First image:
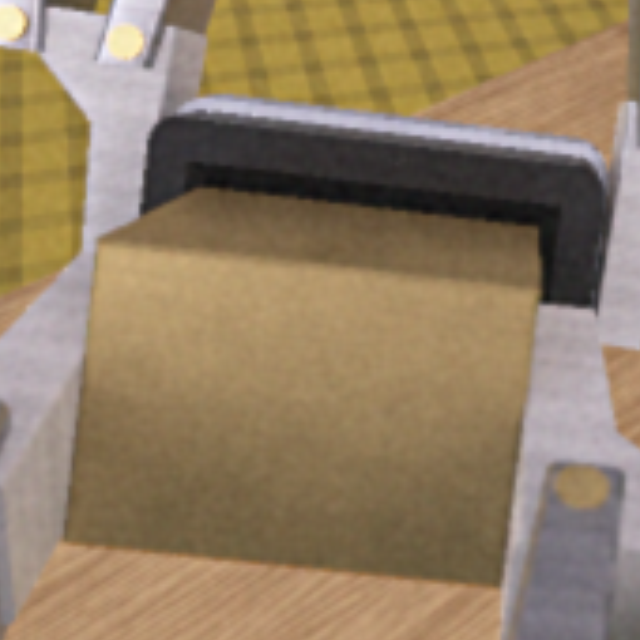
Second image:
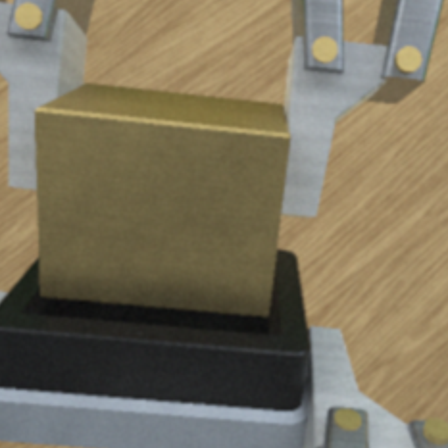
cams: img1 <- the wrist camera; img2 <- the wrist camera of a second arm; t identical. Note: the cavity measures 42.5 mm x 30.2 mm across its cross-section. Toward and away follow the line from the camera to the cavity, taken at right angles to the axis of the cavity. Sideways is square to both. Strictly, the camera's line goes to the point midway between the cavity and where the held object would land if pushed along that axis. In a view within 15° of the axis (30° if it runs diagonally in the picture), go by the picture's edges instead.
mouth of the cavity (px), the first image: (359, 319)
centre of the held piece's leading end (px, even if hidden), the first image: (357, 322)
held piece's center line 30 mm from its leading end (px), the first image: (310, 402)
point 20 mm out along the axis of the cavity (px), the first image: (331, 366)
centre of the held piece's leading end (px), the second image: (166, 273)
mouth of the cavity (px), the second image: (166, 281)
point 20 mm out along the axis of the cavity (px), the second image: (171, 189)
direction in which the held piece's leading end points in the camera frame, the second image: [-0.11, 0.93, 0.36]
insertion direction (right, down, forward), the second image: [-0.11, 0.93, 0.36]
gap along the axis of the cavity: 1.8 mm
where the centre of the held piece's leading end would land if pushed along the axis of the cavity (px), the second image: (166, 281)
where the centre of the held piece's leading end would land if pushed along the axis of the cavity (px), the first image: (359, 319)
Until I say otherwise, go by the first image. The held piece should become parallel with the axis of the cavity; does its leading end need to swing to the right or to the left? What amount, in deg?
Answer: 0.0°
